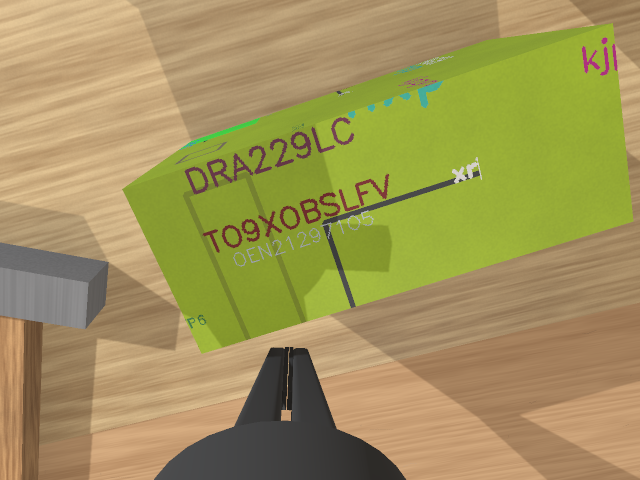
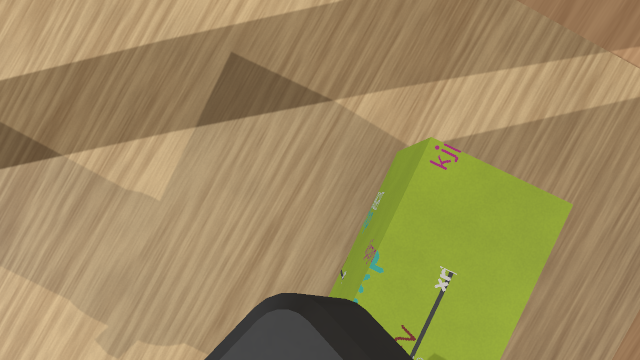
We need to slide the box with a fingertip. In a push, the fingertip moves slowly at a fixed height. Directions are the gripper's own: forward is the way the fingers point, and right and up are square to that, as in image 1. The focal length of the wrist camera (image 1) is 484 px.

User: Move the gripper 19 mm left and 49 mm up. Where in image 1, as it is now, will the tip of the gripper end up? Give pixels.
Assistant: [234, 223]

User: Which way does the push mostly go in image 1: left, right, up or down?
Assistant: up

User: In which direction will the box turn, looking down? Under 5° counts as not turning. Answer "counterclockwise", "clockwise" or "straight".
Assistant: clockwise

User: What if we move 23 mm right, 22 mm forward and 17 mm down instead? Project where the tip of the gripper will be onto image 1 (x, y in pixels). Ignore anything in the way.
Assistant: [343, 362]

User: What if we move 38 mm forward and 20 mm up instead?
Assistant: [292, 264]

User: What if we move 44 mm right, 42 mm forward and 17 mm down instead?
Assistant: [385, 337]

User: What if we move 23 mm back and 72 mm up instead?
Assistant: [296, 172]

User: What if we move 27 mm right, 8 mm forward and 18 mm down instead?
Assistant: [356, 385]

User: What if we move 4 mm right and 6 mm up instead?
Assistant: [301, 340]

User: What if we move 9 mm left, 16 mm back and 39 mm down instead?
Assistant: [257, 473]

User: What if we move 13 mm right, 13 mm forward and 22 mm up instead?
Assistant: [328, 285]
